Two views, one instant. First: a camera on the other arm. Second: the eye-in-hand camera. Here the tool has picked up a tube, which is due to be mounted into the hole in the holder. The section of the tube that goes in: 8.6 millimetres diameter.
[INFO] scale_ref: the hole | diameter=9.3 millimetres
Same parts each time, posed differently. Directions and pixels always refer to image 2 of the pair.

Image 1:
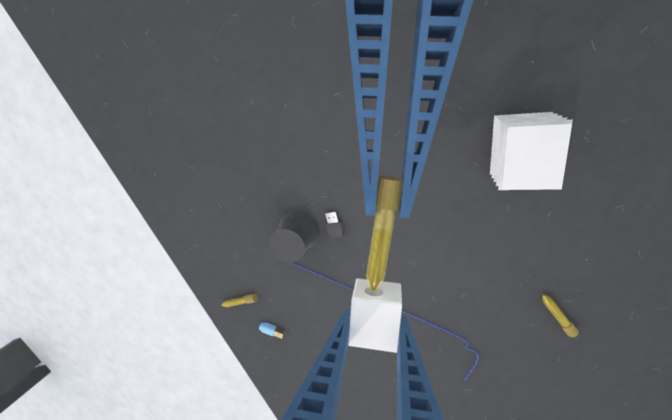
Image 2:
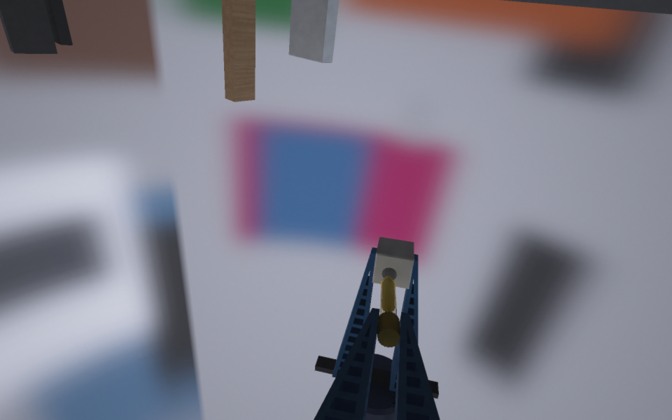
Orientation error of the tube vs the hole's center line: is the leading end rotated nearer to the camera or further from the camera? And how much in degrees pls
0°
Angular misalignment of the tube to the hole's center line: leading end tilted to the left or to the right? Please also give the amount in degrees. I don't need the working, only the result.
left, 4°
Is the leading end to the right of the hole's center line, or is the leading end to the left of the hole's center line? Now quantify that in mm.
left, 0.6 mm
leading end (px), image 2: [388, 277]
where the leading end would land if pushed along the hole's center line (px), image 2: [388, 276]

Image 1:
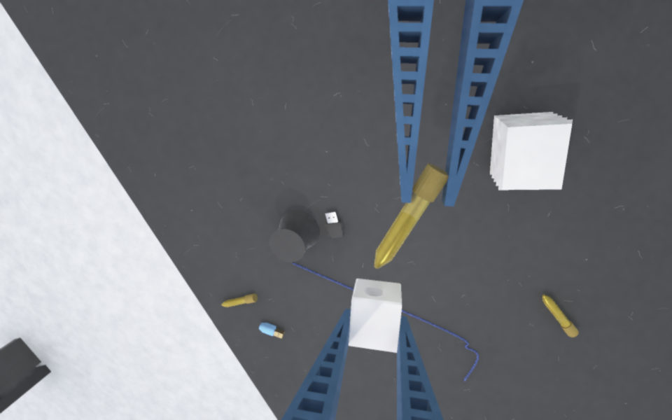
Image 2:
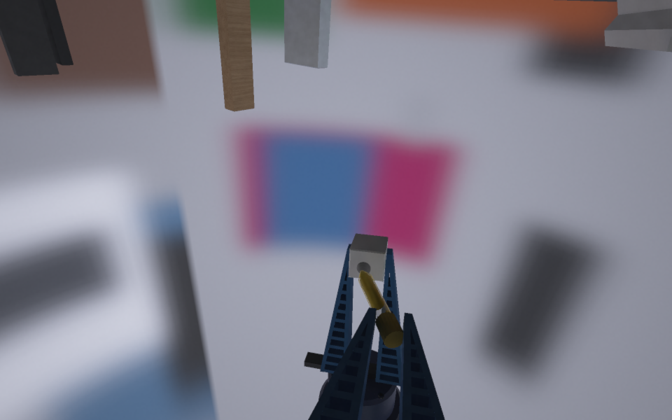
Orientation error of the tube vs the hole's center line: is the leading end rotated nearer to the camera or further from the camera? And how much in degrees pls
nearer, 1°
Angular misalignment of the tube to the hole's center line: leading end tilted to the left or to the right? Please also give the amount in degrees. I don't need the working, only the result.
left, 25°
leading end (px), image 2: [361, 271]
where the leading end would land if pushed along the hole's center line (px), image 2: [364, 263]
